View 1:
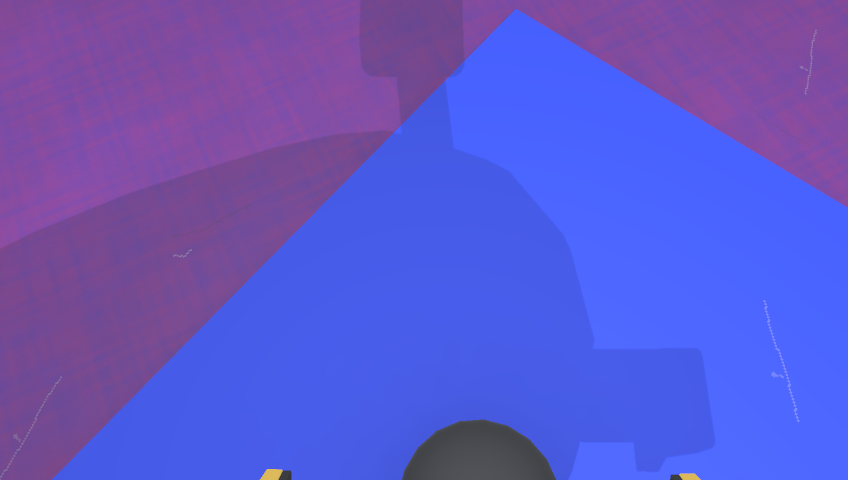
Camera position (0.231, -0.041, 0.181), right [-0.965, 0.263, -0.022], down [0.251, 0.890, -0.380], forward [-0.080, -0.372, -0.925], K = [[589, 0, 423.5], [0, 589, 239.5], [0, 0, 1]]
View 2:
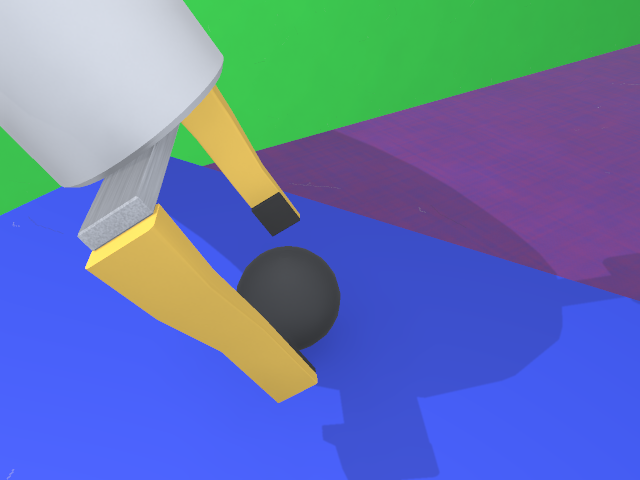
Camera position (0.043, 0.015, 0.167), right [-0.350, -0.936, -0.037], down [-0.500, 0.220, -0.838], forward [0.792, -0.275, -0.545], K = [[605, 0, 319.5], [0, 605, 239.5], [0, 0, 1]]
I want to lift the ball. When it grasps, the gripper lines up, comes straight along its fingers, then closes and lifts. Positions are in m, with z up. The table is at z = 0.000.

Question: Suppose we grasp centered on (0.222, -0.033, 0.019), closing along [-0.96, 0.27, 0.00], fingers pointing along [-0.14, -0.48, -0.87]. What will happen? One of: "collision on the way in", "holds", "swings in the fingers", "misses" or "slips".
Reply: holds

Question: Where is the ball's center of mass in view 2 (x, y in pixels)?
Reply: (288, 298)
